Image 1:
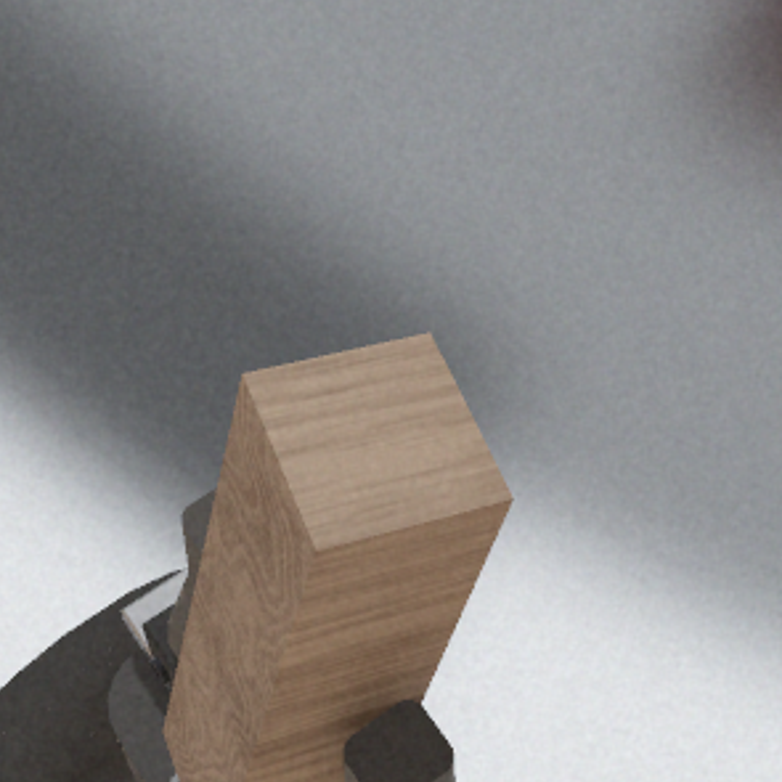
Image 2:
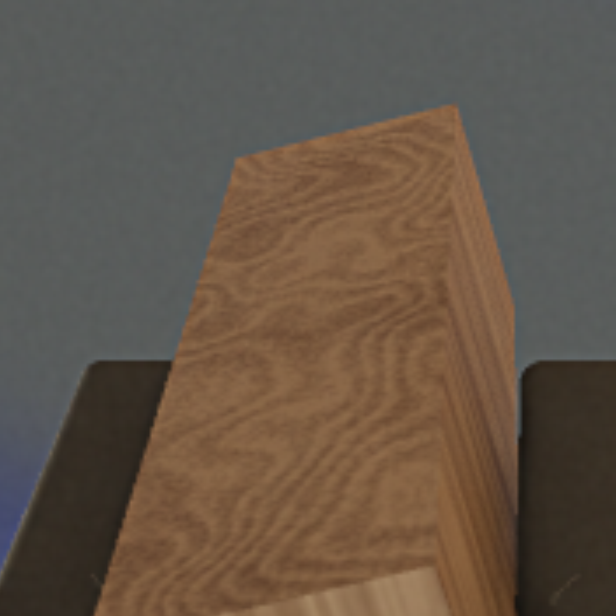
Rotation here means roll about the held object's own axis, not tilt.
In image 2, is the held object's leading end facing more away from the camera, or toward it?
Away
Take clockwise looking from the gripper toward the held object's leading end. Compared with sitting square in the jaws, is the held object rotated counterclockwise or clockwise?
Counterclockwise
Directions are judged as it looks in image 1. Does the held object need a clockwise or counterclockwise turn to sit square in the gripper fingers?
Counterclockwise
